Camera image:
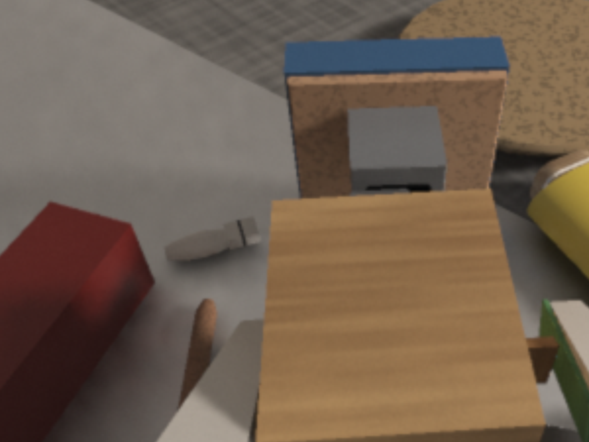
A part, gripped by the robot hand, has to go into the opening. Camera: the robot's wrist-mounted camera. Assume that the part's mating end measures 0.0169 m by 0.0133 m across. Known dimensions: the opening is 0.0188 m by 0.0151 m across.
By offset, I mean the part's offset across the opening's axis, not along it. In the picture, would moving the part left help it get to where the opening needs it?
No
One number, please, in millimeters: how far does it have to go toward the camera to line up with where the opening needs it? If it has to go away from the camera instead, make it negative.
-2.6 mm
